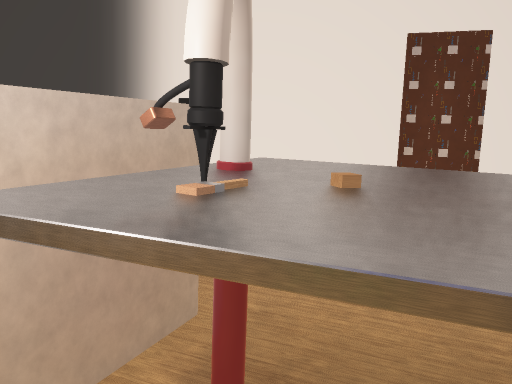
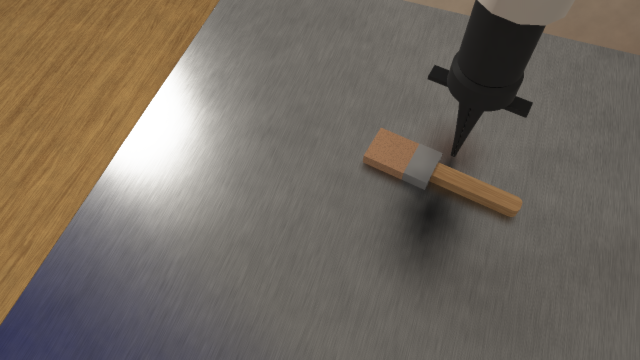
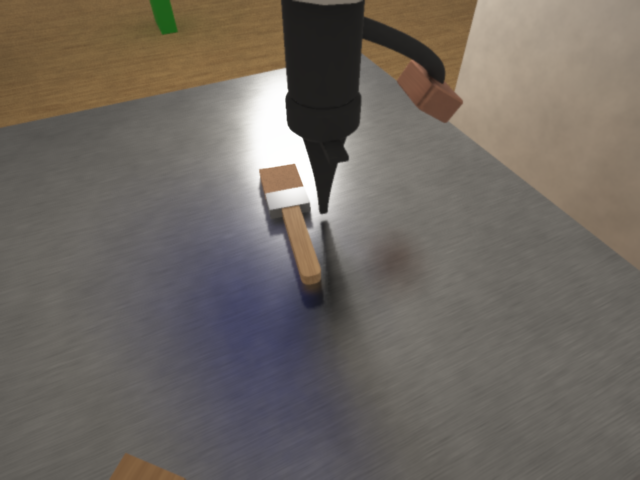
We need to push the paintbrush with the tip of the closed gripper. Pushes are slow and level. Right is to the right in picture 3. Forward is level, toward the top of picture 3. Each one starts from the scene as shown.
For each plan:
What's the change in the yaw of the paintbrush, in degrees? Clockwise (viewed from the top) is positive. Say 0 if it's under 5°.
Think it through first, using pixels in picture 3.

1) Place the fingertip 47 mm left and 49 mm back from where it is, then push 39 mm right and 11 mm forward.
Center of mass: (289, 208)
Path: (273, 248) to (315, 240)
Looking along the push, its line passes 49 mm right of the center of mass.
Pushing on the right turns it counterclockwise.
Answer: -18

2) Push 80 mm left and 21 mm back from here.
Center of mass: (289, 208)
Path: (323, 212) to (243, 228)
Looking along the push, its line passes 14 mm left of the center of mass.
Pushing on the left turns it clockwise.
Answer: 46
